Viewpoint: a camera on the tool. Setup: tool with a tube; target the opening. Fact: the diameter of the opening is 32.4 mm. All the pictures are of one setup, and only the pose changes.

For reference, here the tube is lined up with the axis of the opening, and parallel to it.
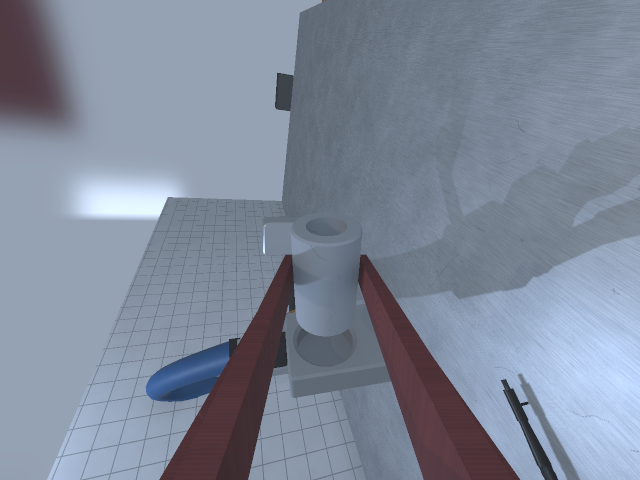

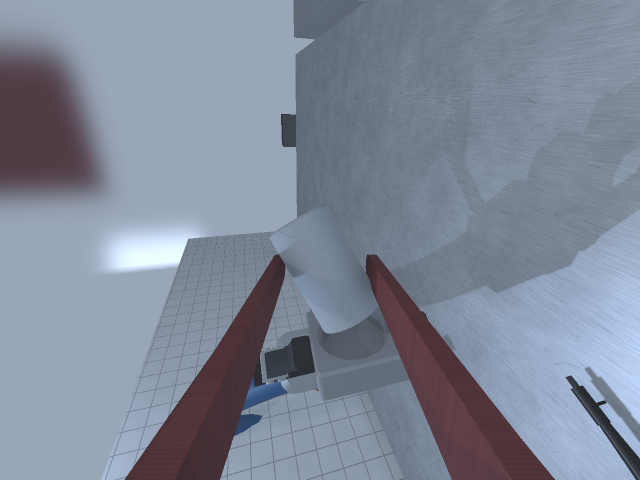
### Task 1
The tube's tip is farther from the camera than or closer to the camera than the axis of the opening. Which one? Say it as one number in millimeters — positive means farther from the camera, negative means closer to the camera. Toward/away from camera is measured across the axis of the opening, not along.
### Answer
-2.1

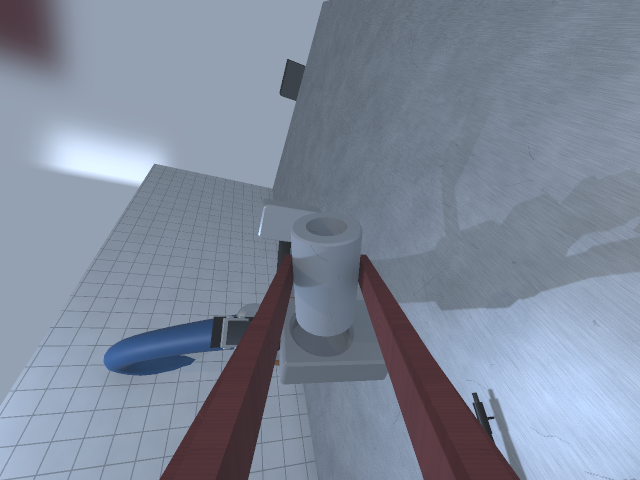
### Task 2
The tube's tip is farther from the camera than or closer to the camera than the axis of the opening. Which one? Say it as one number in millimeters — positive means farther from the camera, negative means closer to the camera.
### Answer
+0.1

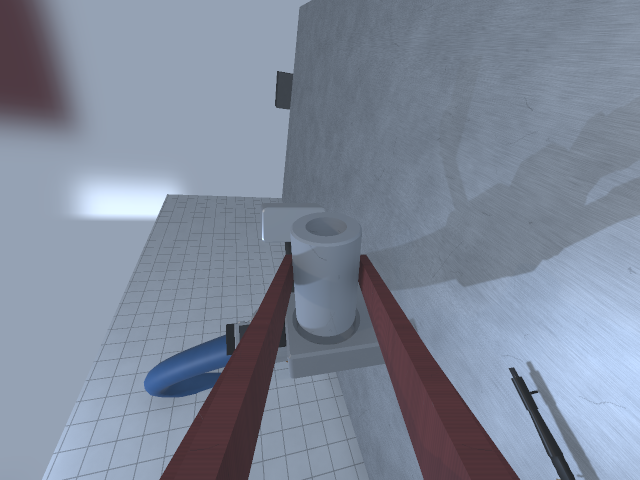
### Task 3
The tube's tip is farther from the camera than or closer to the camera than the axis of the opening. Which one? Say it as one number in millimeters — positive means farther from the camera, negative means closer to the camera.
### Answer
+0.2

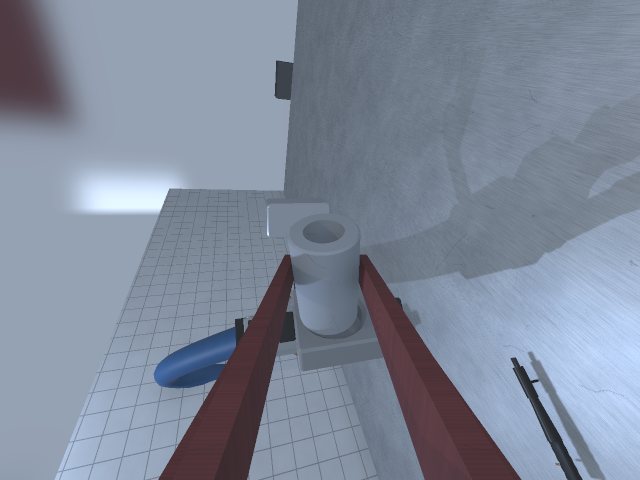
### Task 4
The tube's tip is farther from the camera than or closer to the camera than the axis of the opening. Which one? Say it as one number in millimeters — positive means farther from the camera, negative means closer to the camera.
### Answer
-2.1

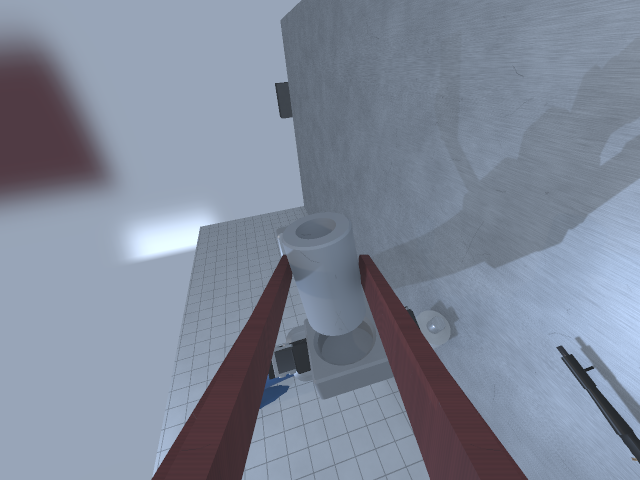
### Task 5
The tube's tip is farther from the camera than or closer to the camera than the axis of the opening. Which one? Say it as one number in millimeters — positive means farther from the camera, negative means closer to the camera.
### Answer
-0.4

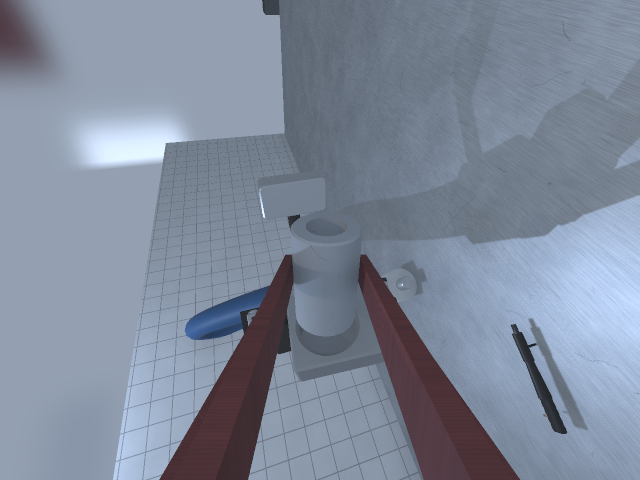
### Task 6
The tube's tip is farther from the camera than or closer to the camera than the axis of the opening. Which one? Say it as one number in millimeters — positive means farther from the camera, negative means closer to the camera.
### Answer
0.0

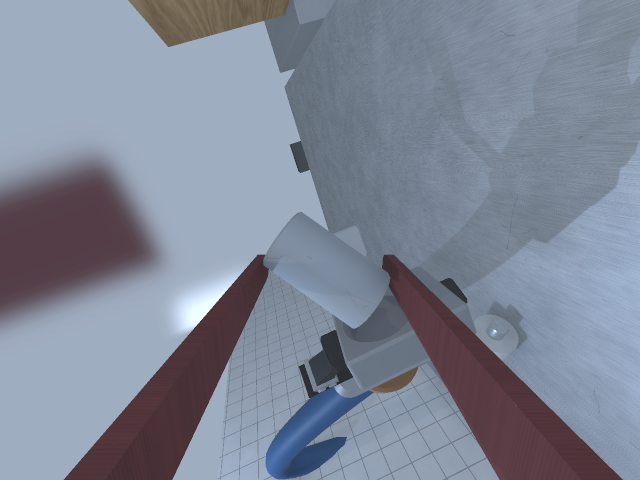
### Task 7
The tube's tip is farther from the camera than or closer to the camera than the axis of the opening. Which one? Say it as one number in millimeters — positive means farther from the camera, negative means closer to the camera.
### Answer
-2.2
